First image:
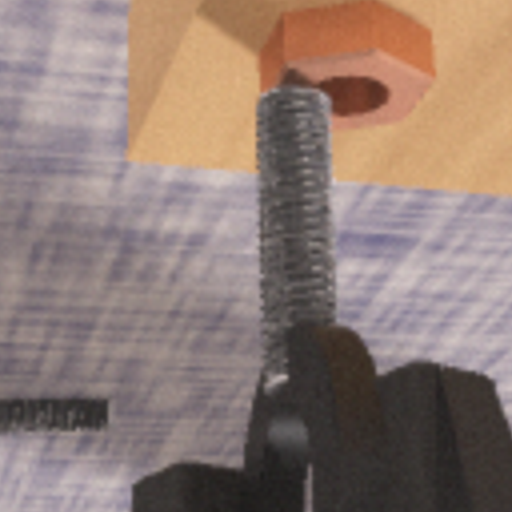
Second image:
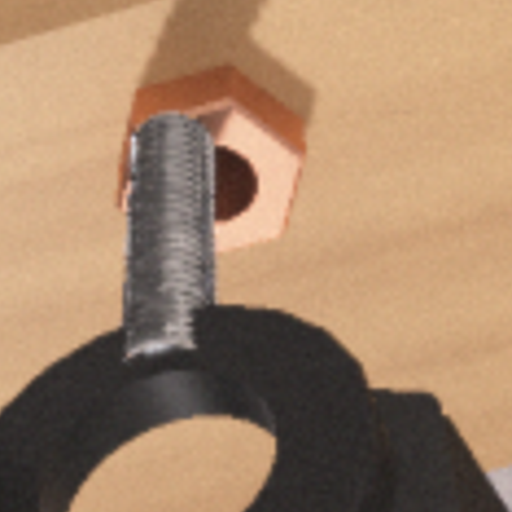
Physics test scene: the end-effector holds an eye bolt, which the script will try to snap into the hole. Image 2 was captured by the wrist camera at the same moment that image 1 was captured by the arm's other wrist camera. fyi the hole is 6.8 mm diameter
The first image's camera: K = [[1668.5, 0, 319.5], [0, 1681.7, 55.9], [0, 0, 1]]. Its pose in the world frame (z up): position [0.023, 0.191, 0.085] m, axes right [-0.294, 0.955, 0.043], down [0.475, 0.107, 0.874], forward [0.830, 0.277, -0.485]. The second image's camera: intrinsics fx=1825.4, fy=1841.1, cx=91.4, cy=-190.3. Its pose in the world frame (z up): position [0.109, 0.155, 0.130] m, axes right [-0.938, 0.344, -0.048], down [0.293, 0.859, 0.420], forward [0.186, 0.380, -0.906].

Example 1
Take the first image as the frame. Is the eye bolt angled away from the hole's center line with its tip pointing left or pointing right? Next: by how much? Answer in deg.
0°
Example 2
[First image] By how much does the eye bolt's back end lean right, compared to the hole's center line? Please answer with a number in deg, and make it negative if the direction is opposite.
0
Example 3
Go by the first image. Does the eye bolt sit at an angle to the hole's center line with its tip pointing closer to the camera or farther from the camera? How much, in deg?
0°
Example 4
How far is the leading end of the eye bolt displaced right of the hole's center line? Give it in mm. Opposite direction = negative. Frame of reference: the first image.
-4.3
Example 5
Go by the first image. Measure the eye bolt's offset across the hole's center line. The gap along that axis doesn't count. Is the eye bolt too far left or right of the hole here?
left
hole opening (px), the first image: [347, 96]
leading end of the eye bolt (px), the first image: [292, 101]
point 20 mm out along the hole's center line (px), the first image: [361, 340]
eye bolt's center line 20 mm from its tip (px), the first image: [302, 345]
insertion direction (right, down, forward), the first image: [-0.04, -0.87, 0.48]
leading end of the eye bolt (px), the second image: [172, 145]
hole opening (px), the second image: [210, 184]
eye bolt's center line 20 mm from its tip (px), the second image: [169, 341]
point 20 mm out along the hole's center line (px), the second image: [213, 384]
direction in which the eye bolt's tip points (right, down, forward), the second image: [0.05, -0.42, 0.91]
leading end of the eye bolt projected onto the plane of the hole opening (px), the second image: [172, 143]
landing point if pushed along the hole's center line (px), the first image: [292, 99]
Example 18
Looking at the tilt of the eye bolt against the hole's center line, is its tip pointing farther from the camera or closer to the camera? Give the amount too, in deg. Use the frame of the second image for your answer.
0°
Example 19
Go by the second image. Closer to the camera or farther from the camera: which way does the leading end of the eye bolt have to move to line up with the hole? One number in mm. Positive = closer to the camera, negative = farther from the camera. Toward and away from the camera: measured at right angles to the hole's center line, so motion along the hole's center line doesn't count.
-3.4
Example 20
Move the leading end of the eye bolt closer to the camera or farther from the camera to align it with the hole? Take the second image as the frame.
farther
